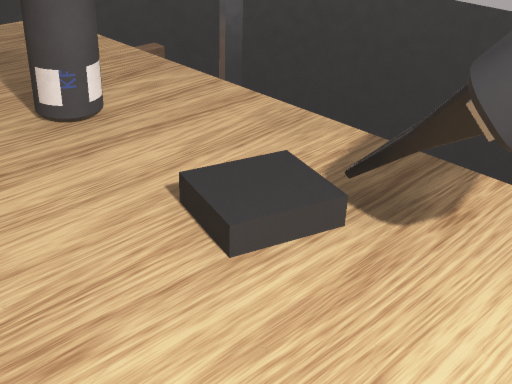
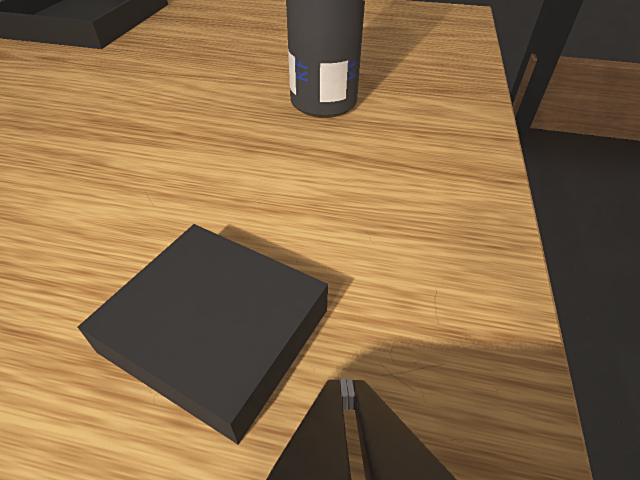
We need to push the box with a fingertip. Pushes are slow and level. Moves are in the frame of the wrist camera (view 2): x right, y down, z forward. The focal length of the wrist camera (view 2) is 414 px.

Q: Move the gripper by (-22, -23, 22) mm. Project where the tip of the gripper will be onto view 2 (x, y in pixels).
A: (290, 314)

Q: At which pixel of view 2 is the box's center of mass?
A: (212, 318)

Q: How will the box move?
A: It slides, and turns counterclockwise by about 10° (seen from above).

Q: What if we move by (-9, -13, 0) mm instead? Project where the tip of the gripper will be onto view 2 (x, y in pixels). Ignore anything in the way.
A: (321, 351)

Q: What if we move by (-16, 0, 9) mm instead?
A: (304, 377)

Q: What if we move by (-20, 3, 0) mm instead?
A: (291, 393)
